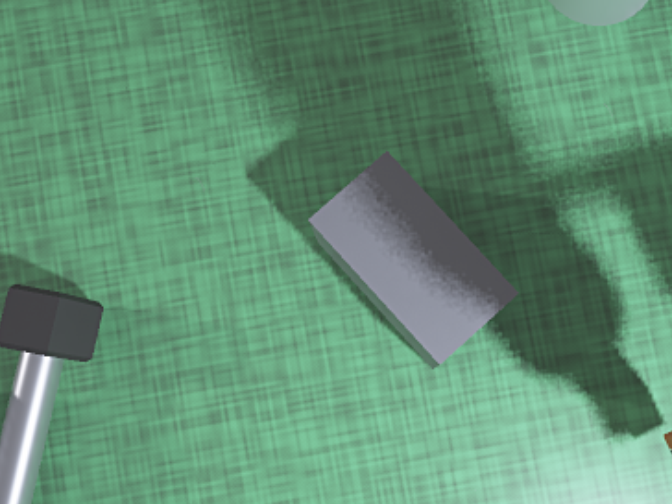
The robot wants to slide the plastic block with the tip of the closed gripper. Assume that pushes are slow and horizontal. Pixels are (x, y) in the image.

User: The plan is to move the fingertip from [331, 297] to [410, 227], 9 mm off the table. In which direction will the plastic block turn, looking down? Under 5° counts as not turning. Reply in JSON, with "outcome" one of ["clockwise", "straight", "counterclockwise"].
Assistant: {"outcome": "clockwise"}
